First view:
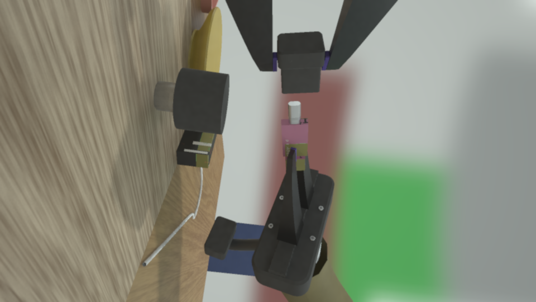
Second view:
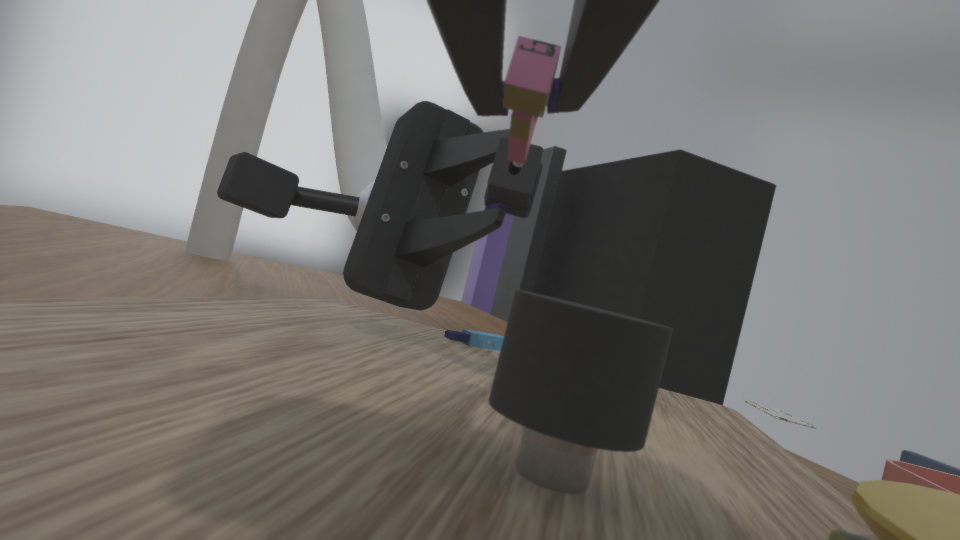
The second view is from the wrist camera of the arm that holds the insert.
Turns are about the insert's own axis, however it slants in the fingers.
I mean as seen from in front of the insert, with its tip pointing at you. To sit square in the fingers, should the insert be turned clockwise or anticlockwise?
clockwise

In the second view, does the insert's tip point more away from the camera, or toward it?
away

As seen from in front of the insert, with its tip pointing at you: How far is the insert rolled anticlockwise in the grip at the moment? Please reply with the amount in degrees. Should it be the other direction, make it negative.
19

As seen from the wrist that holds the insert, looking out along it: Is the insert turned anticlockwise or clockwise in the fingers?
clockwise
